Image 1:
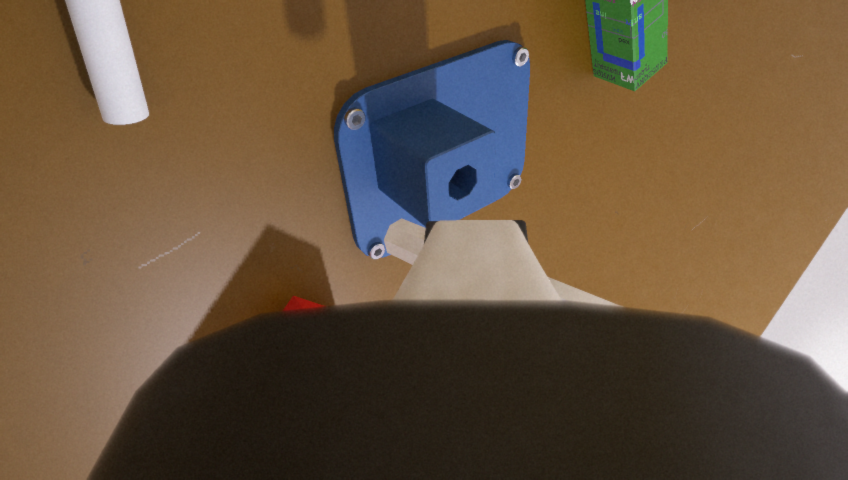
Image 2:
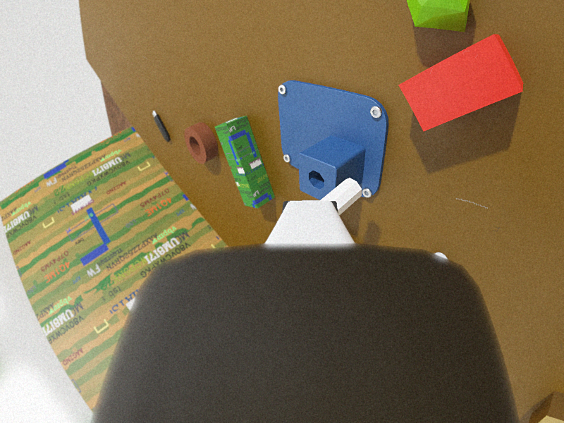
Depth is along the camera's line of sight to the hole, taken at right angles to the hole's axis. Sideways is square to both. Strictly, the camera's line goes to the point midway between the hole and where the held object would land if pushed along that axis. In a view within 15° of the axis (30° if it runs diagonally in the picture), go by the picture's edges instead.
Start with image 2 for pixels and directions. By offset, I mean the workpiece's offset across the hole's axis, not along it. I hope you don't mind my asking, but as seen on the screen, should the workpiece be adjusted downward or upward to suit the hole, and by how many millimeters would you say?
Upward, 12.8 mm
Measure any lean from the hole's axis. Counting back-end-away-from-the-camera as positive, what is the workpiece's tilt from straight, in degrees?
13 degrees
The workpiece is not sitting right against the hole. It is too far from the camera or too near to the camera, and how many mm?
Too near to the camera, by 18.4 mm.
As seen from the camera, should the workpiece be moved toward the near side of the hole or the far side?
far
